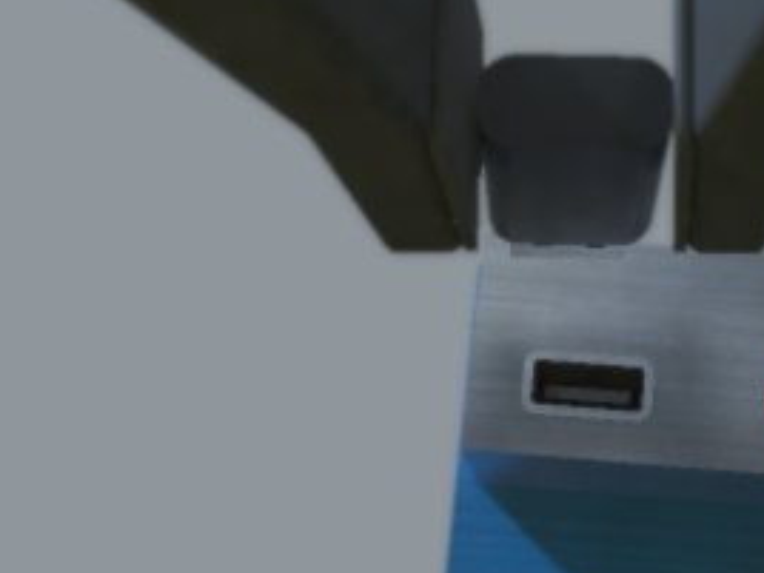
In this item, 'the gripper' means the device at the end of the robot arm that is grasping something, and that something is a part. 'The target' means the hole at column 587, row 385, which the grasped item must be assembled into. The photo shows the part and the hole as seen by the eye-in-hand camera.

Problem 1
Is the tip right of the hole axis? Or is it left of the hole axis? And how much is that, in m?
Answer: Left, 0.002 m
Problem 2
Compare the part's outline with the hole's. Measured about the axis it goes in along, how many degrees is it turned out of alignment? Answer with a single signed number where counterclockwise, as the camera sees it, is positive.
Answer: +4 degrees
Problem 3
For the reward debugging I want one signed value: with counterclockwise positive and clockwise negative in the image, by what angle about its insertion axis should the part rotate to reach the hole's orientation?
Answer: -4°
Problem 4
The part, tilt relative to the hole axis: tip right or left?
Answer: Left
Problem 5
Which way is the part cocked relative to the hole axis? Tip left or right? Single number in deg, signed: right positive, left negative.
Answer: -2
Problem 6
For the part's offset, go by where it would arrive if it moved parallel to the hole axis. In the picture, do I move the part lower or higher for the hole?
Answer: Move it lower in the picture.
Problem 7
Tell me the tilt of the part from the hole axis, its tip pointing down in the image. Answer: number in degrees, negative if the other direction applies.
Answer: -1
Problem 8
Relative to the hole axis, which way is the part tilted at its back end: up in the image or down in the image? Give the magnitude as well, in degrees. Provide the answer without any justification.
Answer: Down, 1°
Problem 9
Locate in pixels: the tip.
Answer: (568, 237)
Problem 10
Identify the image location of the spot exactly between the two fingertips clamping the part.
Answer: (577, 141)
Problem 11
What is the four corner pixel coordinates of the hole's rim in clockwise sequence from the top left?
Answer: (534, 358), (645, 367), (642, 412), (529, 403)
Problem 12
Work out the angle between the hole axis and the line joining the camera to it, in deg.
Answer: 12°
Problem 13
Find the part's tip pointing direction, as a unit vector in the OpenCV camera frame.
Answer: [-0.06, 0.25, 0.97]
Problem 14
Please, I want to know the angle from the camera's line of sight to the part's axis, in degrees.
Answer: 15°
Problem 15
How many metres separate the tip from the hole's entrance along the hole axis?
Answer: Can't tell exactly from nearly end-on: about 0.016 to 0.038 m. A side view would settle it.
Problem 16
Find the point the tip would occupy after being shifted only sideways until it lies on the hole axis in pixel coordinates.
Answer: (584, 337)
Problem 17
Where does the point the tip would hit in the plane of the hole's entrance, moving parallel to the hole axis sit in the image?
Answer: (573, 295)
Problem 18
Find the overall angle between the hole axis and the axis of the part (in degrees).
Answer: 3°
